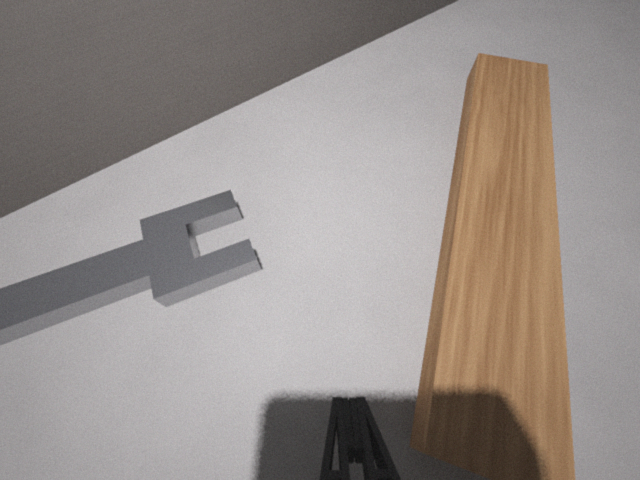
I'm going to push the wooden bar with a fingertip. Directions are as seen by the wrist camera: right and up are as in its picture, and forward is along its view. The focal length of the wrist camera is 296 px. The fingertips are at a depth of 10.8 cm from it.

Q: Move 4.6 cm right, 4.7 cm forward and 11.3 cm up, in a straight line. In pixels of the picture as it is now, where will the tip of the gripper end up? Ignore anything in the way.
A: (428, 138)

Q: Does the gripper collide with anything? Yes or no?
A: No
